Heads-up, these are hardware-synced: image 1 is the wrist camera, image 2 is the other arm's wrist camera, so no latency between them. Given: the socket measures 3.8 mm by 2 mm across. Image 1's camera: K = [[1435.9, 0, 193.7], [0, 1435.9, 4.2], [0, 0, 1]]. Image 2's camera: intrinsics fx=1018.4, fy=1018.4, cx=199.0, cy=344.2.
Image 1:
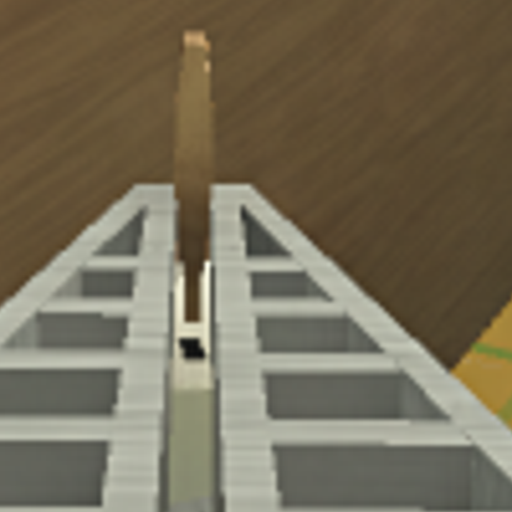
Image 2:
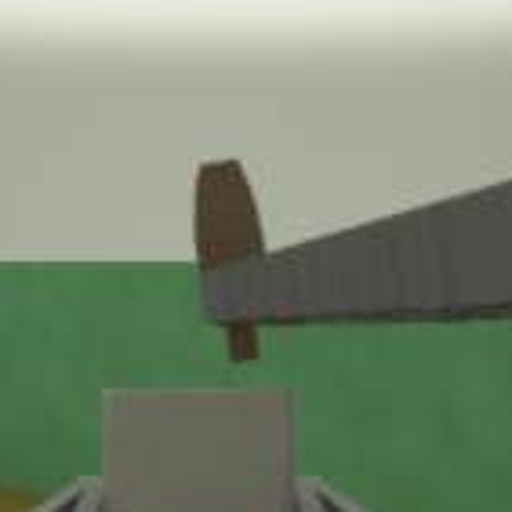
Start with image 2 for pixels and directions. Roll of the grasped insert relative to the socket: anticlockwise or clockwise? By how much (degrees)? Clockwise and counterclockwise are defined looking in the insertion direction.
Unclear from this view: probably between 21° clockwise and 12° anticlockwise. I'd look again from closer, or from another side.
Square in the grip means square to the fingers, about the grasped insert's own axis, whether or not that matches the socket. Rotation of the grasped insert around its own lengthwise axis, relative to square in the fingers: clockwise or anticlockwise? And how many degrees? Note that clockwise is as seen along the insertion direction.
Hard to tell from this view: somewhere between 23° clockwise and 10° anticlockwise. A closer look or another angle would help.
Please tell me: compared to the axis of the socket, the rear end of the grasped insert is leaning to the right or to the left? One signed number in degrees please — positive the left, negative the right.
7
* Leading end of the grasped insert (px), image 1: (192, 314)
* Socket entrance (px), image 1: (192, 349)
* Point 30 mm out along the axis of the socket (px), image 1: (200, 56)
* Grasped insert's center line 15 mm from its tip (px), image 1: (193, 163)
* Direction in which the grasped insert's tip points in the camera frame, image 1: [-0.01, 0.98, 0.19]
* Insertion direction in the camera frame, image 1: [-0.03, 0.95, 0.31]
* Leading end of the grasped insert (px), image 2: (245, 361)
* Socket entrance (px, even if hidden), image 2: (244, 390)
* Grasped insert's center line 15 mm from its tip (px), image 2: (230, 249)
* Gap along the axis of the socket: 3.9 mm
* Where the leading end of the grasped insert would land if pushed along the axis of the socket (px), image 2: (245, 390)
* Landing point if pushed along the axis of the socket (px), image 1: (191, 349)
